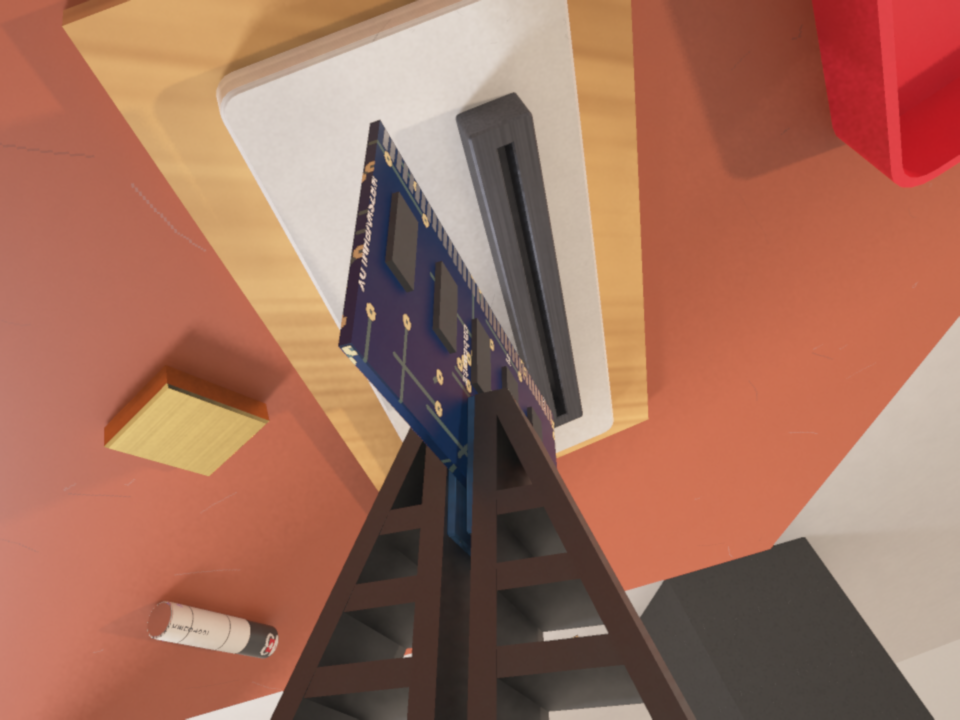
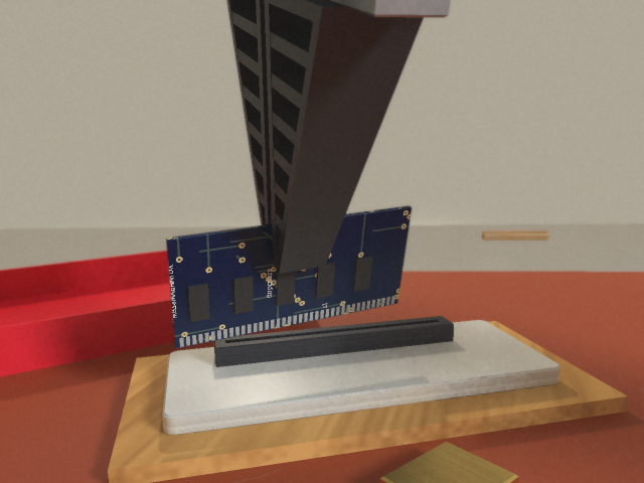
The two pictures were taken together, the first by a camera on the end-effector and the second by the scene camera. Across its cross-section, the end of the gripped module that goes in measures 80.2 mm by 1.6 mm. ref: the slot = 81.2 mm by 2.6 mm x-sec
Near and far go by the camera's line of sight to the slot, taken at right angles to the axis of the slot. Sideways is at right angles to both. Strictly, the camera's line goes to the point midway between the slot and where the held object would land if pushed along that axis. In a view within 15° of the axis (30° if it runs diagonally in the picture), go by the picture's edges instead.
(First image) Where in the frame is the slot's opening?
(539, 310)
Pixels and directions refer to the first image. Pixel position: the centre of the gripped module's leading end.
(482, 301)
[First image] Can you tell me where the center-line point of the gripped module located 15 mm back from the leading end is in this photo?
(483, 369)
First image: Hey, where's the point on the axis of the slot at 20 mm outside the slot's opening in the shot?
(580, 380)
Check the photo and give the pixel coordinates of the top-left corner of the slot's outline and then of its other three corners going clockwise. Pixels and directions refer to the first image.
(498, 154), (513, 148), (566, 412), (557, 416)
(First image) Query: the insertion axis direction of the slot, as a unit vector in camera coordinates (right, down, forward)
[-0.33, -0.71, 0.63]
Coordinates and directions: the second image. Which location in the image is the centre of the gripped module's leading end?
(294, 323)
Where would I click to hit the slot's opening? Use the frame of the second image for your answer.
(336, 330)
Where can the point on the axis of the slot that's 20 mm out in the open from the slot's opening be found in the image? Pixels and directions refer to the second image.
(335, 278)
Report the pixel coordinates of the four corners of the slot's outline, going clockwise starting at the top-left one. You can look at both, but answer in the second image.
(228, 340), (434, 319), (437, 321), (228, 342)
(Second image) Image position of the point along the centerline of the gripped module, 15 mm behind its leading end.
(295, 286)
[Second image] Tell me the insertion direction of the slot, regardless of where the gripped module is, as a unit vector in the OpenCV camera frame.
[0.03, 0.98, 0.17]
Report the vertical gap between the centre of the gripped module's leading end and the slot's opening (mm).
8 mm
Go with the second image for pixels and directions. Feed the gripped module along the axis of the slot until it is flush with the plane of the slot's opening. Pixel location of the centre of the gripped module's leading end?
(295, 346)
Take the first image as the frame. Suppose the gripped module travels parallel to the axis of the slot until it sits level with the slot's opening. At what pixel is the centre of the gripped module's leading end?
(467, 271)
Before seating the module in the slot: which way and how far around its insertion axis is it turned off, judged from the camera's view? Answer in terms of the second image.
counterclockwise 10°
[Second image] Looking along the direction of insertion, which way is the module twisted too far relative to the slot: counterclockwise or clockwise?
counterclockwise
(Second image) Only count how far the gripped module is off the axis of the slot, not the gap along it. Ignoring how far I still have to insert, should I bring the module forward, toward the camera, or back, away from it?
I should bring it back.
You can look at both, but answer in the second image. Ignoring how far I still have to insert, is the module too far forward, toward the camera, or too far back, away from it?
It's too far forward.
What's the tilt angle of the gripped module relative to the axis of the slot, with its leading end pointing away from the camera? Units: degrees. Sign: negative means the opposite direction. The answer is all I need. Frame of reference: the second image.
19
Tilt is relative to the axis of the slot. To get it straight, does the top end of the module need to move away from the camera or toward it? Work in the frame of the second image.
Away
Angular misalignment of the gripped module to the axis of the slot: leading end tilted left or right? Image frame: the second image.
Left
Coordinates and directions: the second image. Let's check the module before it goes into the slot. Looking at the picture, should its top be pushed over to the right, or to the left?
Left
